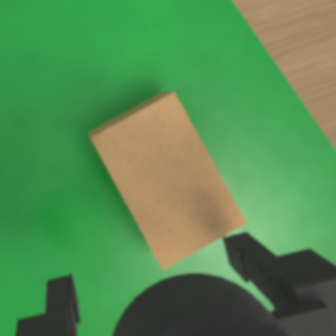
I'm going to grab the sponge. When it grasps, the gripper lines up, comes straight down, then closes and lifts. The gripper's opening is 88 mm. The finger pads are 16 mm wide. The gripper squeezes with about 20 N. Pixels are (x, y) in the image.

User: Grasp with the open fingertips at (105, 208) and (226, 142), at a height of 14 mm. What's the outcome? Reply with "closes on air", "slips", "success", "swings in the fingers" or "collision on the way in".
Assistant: success
